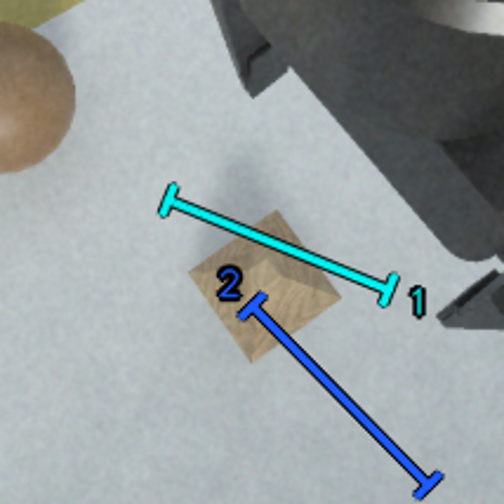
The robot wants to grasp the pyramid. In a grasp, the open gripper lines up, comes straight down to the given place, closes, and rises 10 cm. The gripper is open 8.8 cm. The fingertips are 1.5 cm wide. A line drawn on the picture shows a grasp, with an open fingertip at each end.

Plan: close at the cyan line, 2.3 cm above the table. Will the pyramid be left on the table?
Yes
